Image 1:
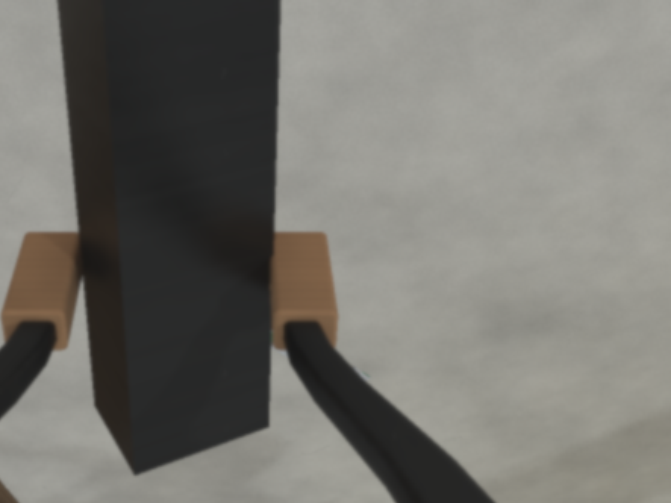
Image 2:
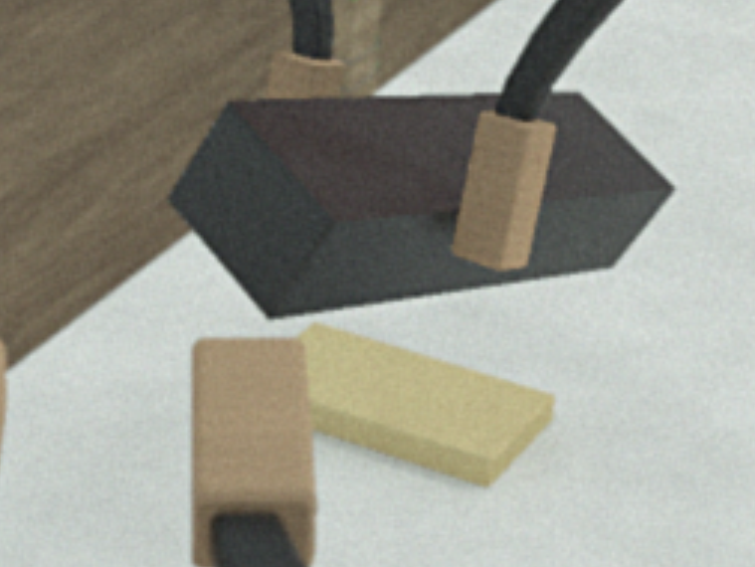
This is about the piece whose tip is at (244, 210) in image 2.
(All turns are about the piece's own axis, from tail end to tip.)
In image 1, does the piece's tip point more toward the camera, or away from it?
Away
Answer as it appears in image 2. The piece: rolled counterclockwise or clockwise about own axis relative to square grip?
Clockwise
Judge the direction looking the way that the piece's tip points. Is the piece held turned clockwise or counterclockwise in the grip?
Counterclockwise
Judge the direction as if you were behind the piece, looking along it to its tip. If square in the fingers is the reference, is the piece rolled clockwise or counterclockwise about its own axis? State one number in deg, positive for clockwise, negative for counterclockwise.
-27
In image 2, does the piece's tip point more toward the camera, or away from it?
Toward
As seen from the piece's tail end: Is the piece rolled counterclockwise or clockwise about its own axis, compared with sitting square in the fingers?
Counterclockwise
